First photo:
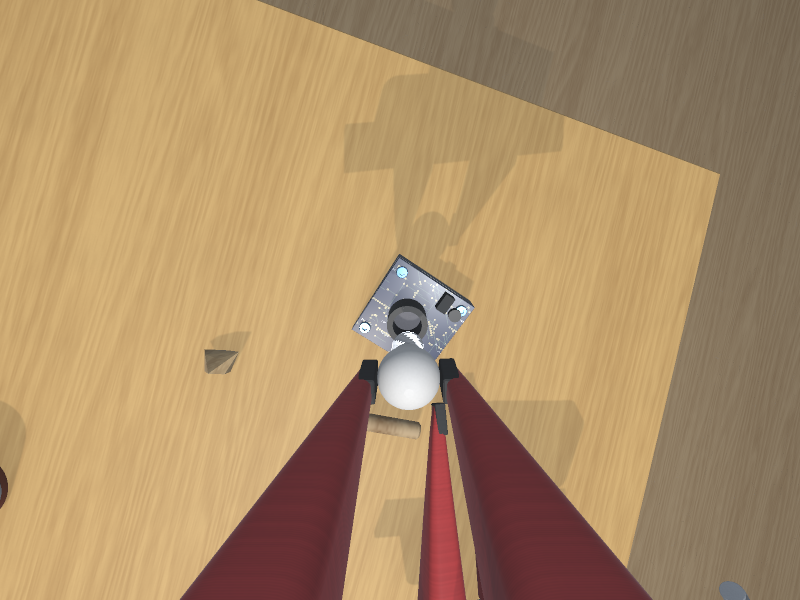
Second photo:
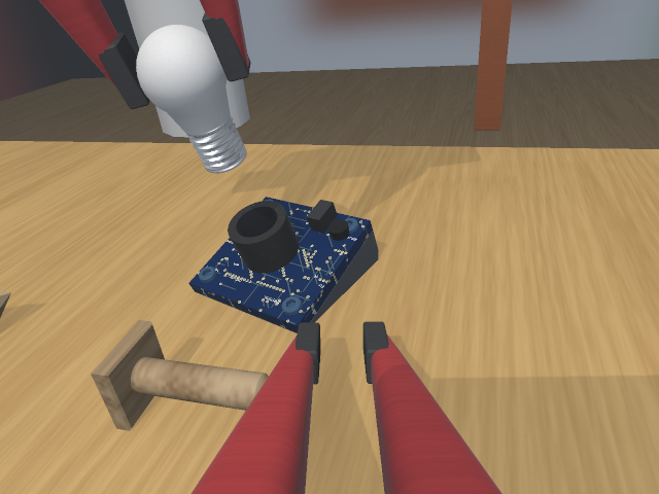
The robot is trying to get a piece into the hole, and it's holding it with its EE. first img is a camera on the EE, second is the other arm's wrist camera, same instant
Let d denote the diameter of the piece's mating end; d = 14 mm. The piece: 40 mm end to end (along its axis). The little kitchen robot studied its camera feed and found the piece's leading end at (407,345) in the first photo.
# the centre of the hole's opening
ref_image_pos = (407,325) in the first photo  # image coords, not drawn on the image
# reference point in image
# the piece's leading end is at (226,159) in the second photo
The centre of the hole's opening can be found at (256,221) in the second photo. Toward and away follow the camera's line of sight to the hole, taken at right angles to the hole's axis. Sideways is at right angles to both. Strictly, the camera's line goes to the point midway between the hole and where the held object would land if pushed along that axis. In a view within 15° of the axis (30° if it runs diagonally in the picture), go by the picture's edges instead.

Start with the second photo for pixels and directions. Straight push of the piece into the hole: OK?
Yes. It's lined up and straight, so slide it straight in.
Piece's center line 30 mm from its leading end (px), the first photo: (408,378)
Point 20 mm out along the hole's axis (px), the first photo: (407,340)
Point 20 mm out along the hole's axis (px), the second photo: (233,175)
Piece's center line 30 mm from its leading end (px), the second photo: (180,67)
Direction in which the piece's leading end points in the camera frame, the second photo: [0.25, 0.68, 0.69]
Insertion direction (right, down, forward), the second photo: [0.25, 0.69, 0.68]
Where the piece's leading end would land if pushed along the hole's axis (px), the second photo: (256,221)
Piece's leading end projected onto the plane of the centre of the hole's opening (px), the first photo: (407,325)
